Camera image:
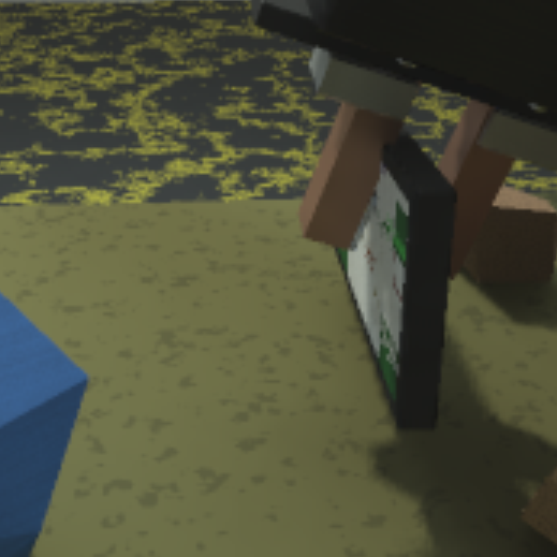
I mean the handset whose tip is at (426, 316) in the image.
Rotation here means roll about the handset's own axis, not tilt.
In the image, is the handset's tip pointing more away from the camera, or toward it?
Toward

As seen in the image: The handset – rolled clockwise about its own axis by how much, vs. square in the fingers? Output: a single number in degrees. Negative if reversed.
-18
